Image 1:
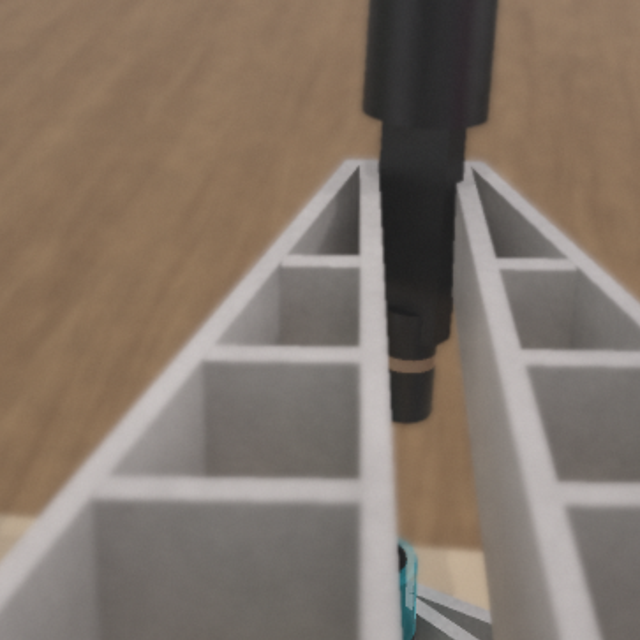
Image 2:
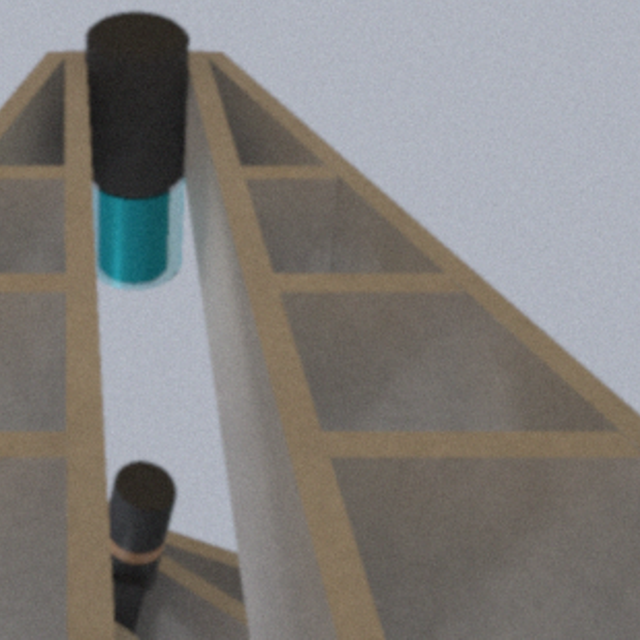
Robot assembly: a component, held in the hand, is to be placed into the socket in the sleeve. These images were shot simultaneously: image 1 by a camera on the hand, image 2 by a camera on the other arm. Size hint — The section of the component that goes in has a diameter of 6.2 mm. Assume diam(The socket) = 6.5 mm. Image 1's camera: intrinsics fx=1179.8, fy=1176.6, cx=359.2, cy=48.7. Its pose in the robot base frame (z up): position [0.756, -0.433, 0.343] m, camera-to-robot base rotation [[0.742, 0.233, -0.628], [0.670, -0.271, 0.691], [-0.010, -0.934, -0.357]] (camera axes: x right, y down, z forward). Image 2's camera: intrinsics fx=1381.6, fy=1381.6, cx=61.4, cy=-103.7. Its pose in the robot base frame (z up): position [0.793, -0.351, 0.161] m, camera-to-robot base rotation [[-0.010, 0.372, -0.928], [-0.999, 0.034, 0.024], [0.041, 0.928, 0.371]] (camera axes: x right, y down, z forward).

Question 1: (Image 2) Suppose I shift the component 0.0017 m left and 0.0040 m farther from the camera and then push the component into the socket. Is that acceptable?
No. Swing the component's back end 9° right and 3° closer to the camera, pivoting on its tip. Then make that move, and push it straight in.
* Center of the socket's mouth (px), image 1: (378, 557)
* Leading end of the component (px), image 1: (402, 410)
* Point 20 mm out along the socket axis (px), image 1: (382, 410)
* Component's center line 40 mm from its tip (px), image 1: (430, 37)
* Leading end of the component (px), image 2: (145, 485)
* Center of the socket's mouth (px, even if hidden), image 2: (132, 262)
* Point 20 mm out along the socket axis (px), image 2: (129, 430)
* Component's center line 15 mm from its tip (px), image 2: (120, 590)
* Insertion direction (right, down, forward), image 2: [0.00, -0.93, -0.37]
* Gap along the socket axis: 0.0229 m
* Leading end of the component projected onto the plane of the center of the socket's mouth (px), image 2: (151, 290)
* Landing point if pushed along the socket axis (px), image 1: (397, 583)
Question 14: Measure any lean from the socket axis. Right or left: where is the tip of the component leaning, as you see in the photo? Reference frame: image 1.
left
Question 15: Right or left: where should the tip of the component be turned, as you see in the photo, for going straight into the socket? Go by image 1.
right
